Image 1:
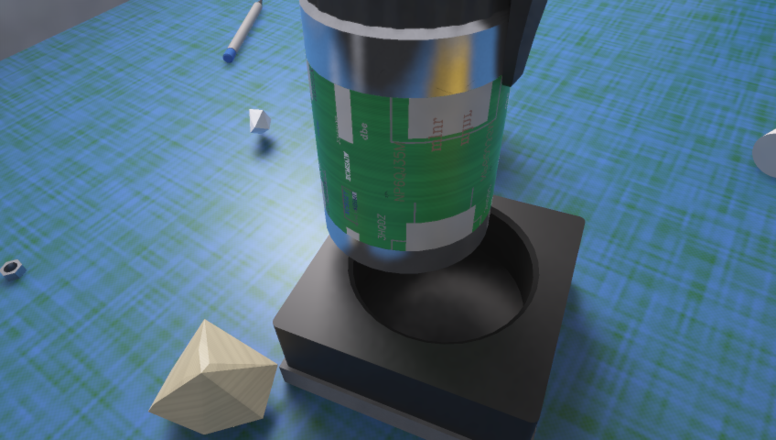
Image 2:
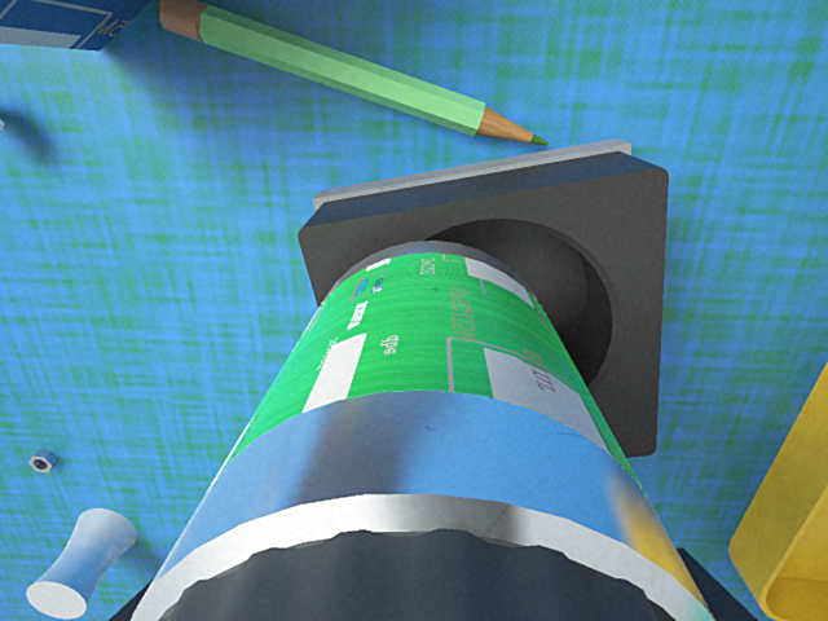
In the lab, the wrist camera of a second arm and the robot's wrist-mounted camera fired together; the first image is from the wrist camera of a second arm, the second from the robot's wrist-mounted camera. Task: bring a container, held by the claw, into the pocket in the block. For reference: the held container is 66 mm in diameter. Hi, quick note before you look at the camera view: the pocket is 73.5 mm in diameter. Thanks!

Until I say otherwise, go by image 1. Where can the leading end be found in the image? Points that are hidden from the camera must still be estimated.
(406, 215)

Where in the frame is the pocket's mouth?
(442, 260)

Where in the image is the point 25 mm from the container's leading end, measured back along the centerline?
(407, 167)

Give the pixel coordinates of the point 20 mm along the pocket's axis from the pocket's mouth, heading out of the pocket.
(443, 227)

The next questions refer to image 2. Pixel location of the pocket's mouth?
(492, 342)

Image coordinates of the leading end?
(430, 354)

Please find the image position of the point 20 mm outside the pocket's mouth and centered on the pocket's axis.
(500, 378)

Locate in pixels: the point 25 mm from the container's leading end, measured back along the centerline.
(429, 402)

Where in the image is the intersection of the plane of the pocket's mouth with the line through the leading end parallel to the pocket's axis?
(430, 332)

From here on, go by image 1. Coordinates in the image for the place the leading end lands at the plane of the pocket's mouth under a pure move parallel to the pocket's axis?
(406, 237)

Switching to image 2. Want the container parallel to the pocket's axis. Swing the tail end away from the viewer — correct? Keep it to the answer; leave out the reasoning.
yes

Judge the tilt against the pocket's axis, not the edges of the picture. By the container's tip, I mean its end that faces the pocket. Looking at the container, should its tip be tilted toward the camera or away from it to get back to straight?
toward

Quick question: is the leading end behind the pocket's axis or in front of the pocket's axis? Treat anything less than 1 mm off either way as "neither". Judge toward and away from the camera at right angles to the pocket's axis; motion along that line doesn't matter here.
in front

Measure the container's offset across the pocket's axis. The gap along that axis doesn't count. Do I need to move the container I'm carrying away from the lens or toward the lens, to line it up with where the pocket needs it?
I need to move it away from the lens.

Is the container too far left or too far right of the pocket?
left

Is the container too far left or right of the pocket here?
left

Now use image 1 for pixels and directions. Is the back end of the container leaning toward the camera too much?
No

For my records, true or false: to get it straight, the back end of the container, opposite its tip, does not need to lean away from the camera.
True

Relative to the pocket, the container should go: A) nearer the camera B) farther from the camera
A

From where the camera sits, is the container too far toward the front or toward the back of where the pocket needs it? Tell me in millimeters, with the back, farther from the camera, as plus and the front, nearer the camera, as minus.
+12.2 mm
